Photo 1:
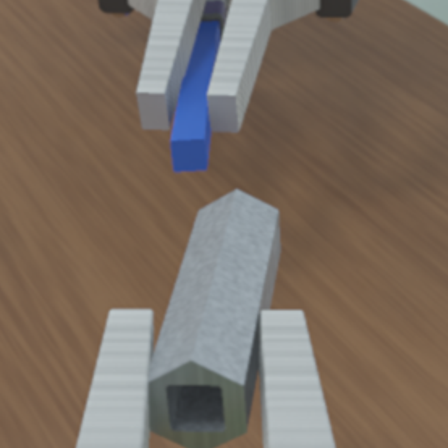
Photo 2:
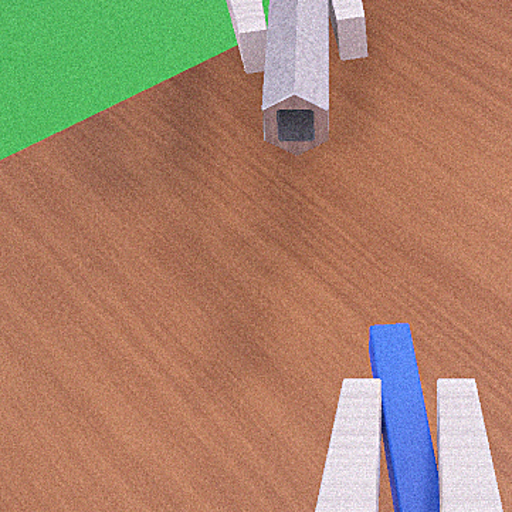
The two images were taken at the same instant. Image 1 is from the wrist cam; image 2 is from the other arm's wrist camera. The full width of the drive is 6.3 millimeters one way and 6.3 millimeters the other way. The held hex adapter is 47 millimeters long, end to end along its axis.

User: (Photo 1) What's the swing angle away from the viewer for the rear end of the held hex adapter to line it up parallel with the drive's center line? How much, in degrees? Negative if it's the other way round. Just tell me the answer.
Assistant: -1
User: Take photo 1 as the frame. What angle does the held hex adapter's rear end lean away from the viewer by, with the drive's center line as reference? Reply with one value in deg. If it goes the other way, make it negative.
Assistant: +1
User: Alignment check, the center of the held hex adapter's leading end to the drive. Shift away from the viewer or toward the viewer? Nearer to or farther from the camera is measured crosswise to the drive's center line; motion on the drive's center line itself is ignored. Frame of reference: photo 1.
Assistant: away
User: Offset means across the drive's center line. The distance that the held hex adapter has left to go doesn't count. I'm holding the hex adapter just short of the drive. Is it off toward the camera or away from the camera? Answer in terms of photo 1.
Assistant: It's off toward the camera.
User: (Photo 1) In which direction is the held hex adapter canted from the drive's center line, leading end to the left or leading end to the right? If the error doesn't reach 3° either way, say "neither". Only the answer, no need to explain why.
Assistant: right
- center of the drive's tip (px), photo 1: [188, 155]
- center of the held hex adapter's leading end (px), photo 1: [240, 229]
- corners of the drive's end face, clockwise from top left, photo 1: [170, 140], [204, 138], [207, 170], [173, 172]
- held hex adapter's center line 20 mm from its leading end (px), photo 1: [223, 296]
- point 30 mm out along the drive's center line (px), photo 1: [178, 228]
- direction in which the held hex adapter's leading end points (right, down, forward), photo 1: [0.13, -0.51, 0.85]
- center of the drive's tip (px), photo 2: [388, 338]
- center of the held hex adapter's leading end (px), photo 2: [295, 125]
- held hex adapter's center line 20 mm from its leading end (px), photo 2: [297, 66]
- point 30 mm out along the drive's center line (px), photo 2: [367, 220]
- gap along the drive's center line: 47.9 mm
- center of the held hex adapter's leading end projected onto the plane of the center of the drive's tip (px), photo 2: [317, 305]
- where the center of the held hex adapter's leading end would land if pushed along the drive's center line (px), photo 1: [246, 110]
